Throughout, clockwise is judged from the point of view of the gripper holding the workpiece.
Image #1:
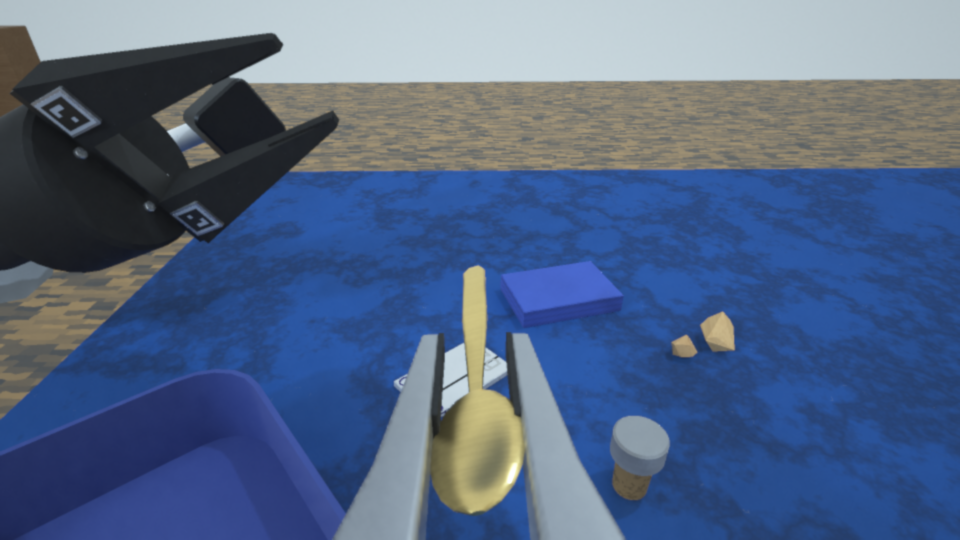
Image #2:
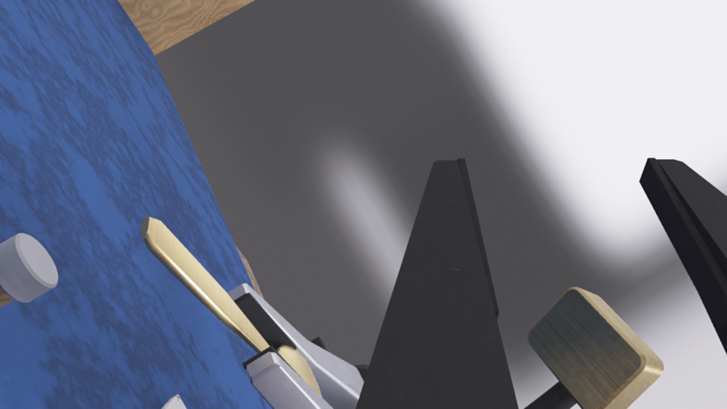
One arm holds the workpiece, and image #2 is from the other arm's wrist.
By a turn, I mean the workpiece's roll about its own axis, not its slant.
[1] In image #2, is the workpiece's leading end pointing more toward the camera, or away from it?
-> toward
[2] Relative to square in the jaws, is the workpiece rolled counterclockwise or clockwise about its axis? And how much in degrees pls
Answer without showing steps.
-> 18.0° counterclockwise
